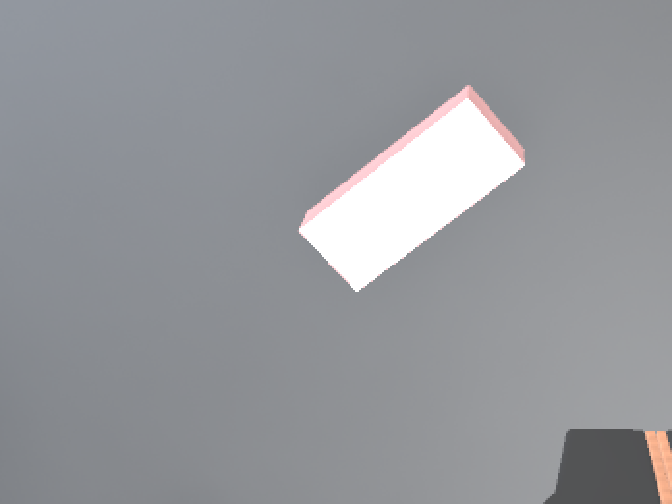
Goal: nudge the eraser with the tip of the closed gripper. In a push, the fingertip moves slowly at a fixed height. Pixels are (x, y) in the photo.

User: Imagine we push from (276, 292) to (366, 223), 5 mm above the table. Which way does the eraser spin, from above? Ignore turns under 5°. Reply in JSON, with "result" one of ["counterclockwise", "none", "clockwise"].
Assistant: {"result": "none"}

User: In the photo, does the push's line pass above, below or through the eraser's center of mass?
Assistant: Through it
